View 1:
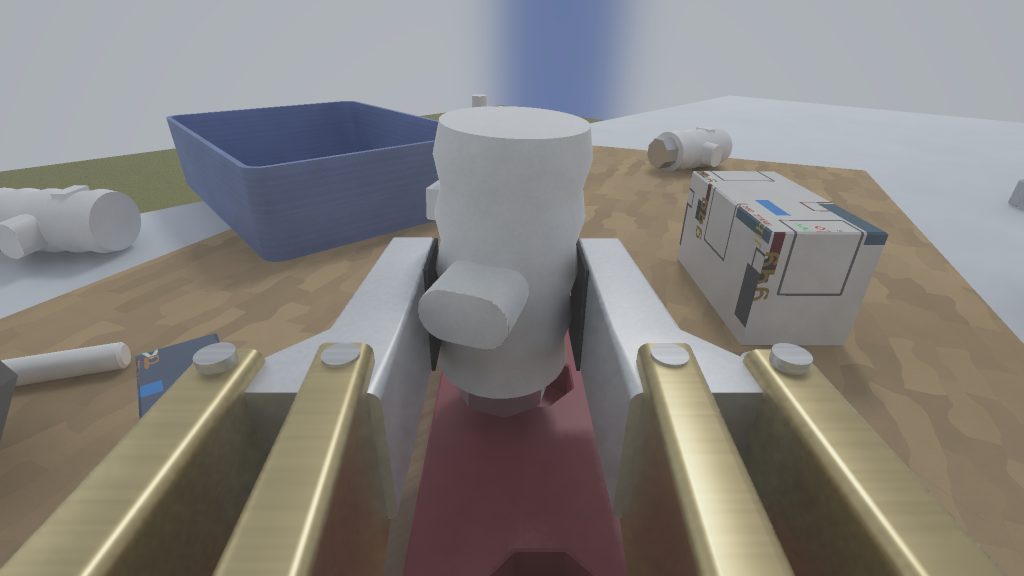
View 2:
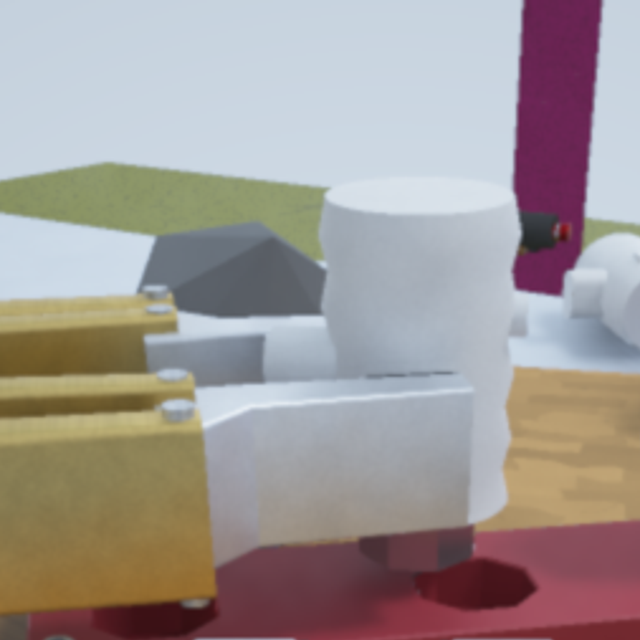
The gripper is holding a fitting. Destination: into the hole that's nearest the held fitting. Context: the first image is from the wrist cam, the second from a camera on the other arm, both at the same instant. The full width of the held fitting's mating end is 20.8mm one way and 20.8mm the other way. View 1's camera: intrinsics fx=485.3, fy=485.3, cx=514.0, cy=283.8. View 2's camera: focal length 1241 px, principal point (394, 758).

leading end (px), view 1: (501, 384)
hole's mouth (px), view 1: (529, 376)
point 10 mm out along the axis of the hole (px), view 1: (530, 344)
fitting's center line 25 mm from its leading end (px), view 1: (506, 293)
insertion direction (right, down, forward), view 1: [-0.01, 0.88, 0.47]
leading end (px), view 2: (417, 546)
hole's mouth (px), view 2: (474, 582)
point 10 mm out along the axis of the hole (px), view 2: (477, 531)
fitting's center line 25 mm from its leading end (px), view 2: (418, 414)
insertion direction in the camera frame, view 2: [-0.01, 0.84, 0.55]
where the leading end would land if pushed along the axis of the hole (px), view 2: (417, 570)
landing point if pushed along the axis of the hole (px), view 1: (501, 400)
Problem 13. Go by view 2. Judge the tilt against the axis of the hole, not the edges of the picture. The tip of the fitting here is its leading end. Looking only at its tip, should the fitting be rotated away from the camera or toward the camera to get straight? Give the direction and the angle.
Toward the camera, 3°
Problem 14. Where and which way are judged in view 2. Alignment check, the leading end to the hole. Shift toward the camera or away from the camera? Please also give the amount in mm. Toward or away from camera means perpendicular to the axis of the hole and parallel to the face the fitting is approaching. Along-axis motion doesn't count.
5 mm toward
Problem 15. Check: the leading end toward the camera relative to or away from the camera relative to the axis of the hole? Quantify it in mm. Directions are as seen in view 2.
5 mm away
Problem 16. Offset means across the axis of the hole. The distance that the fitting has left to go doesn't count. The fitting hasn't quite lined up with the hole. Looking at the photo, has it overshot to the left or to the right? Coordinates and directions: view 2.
It has overshot to the left.
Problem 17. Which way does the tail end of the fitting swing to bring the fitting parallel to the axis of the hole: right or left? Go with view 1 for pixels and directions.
left
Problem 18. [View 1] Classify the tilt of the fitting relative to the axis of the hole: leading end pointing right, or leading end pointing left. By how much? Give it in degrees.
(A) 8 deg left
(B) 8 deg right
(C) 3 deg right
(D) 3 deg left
D
